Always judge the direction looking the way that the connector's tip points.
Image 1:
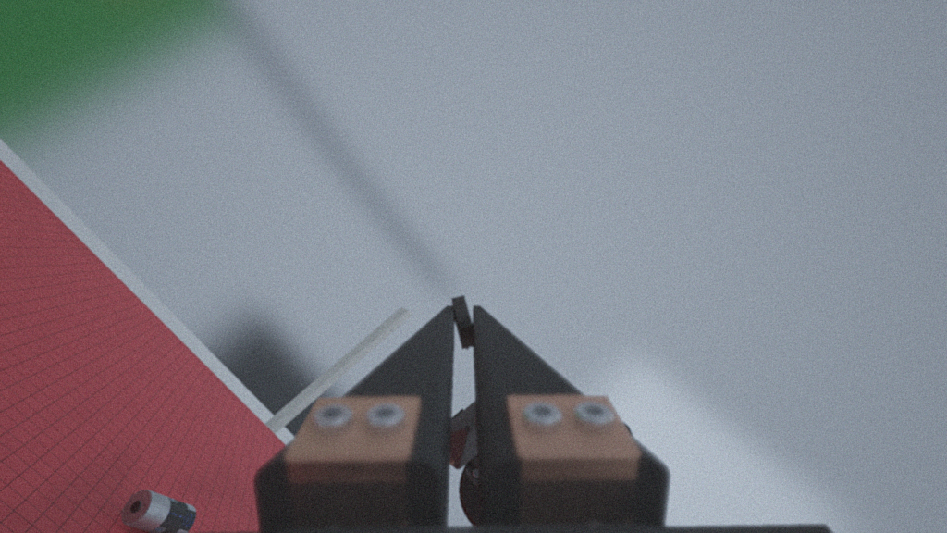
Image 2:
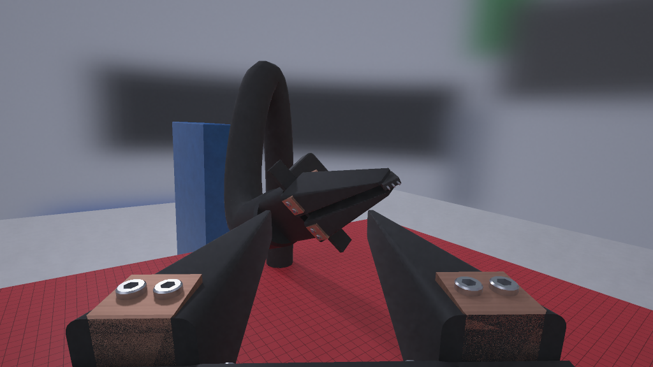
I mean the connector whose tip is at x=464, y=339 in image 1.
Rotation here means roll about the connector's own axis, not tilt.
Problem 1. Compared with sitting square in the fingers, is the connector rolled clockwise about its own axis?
no
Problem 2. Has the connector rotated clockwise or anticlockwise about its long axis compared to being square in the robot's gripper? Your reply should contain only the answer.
anticlockwise
